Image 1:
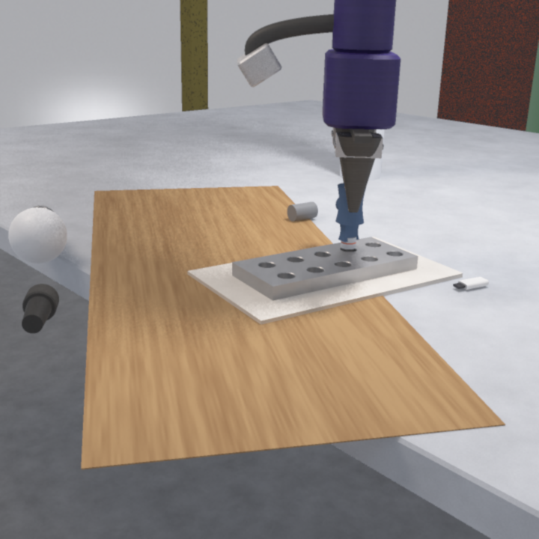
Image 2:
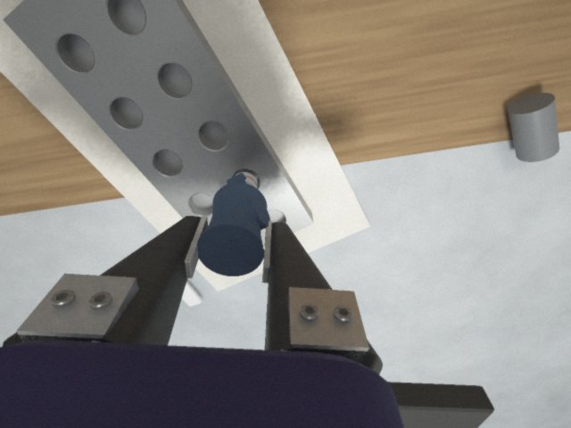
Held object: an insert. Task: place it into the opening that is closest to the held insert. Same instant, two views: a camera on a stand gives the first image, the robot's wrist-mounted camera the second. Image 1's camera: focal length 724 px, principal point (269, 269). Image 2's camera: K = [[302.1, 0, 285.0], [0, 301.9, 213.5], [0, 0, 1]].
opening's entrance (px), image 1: (348, 249)
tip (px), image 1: (348, 247)
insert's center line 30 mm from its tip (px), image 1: (350, 214)
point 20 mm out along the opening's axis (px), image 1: (349, 227)
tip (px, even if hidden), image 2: (244, 183)
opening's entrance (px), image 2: (245, 182)
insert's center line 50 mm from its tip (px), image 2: (232, 242)
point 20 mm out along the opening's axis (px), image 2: (241, 201)
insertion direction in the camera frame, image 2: [-0.01, -0.55, 0.84]
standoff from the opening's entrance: 2 mm
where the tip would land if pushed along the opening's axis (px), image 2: (245, 181)
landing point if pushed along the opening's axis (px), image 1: (348, 249)
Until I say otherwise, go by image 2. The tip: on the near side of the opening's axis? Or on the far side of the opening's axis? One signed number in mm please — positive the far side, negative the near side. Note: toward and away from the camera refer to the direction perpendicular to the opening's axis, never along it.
0
